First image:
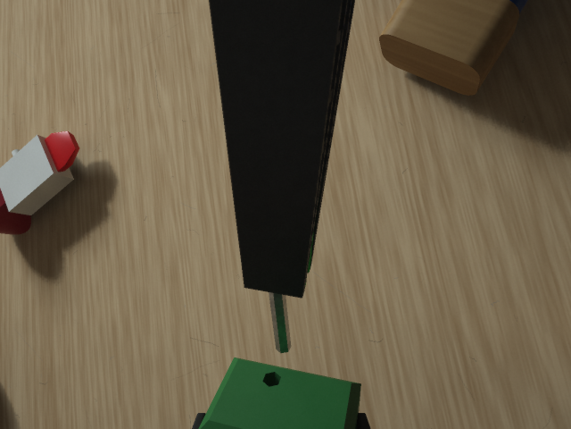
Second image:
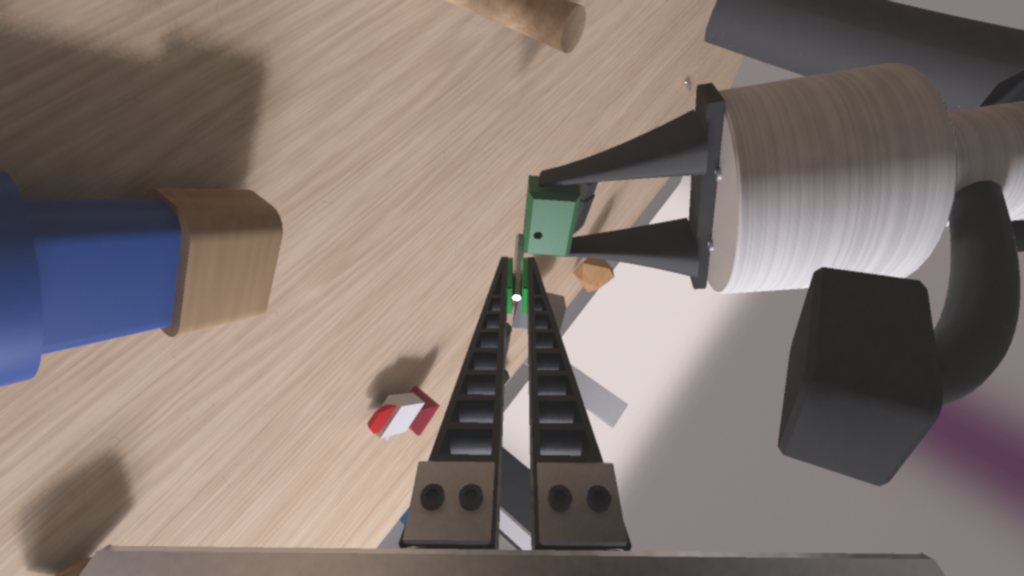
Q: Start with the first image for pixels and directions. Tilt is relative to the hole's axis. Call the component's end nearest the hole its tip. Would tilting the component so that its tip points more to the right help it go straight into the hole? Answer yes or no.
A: no
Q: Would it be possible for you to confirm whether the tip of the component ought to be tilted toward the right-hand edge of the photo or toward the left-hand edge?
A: It ought to be tilted toward the left-hand edge.
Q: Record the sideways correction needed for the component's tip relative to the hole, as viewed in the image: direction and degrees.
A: Left, 3°
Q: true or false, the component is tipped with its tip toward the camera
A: true
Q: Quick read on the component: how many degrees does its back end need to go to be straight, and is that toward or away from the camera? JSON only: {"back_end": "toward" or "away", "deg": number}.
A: {"back_end": "toward", "deg": 3}
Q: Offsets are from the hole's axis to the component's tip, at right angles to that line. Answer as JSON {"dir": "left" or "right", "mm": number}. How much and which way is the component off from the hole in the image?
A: {"dir": "right", "mm": 3}
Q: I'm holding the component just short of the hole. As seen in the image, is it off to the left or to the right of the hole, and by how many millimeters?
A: To the right, 3 mm
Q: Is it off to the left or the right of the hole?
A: right
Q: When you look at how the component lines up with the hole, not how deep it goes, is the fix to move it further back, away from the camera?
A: No
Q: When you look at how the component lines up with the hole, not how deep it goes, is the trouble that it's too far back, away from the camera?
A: Yes
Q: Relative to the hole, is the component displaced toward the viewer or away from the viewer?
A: Away from the viewer
